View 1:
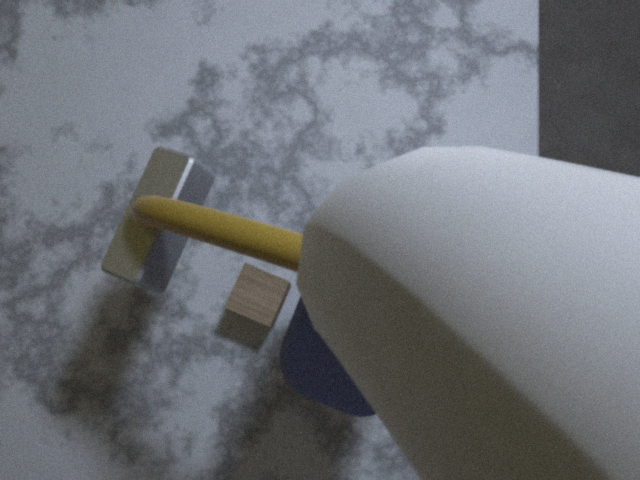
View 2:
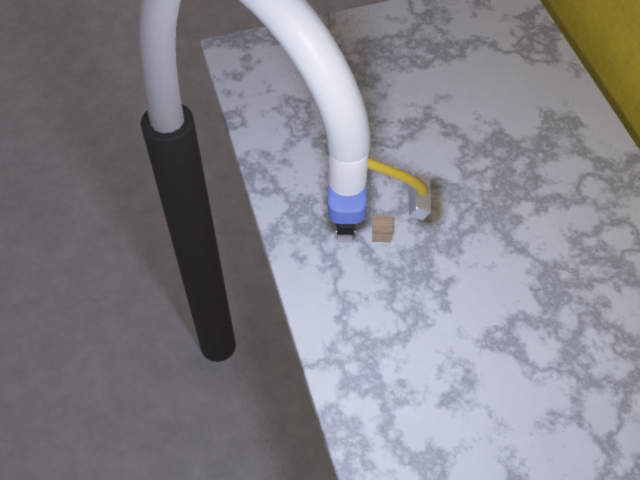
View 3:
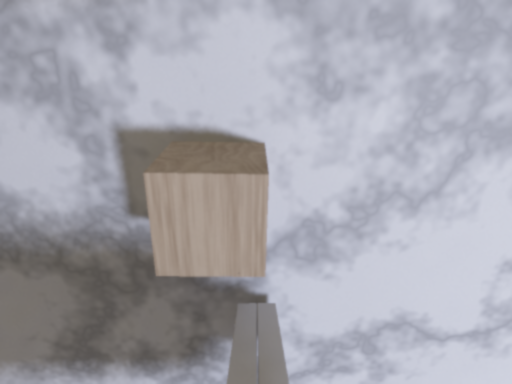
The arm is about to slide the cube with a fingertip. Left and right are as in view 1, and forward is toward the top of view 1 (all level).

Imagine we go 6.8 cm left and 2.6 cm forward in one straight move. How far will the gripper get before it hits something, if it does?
About 3.1 cm
